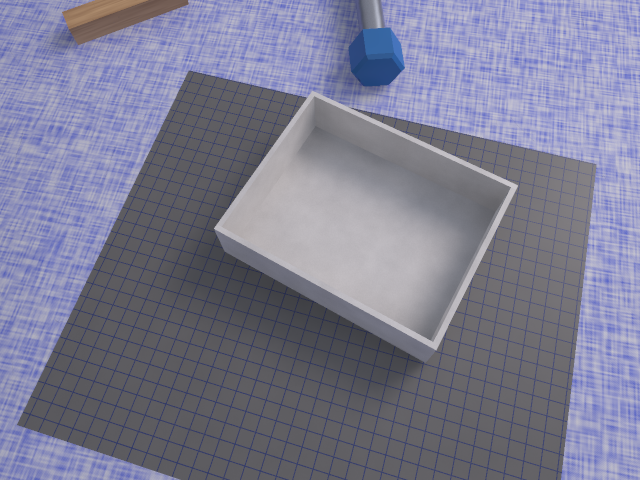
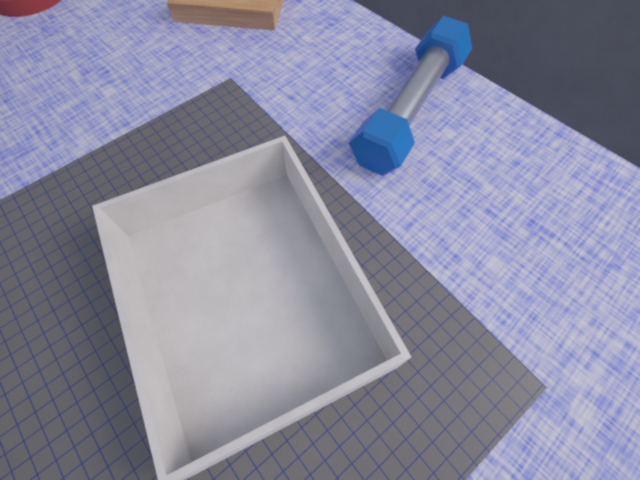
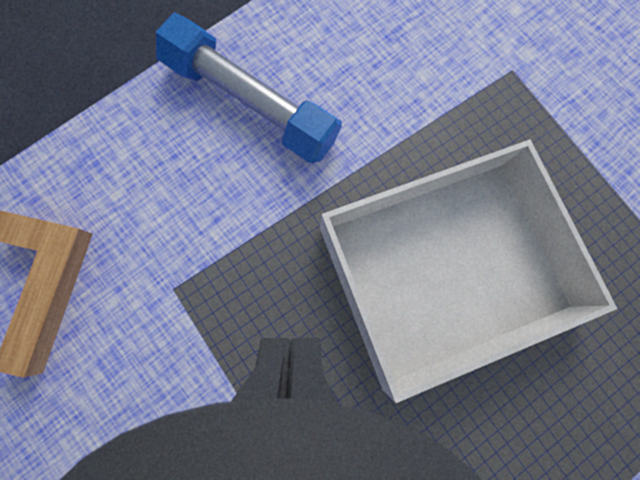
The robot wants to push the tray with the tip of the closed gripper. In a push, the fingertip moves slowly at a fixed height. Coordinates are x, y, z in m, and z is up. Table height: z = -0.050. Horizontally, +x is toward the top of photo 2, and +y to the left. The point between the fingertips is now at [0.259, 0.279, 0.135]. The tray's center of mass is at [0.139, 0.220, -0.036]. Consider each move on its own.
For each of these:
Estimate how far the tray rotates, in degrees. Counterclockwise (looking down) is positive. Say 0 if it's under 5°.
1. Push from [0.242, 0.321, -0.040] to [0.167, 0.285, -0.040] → 12
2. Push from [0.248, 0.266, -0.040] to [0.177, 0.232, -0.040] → 0
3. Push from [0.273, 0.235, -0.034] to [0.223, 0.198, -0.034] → -10
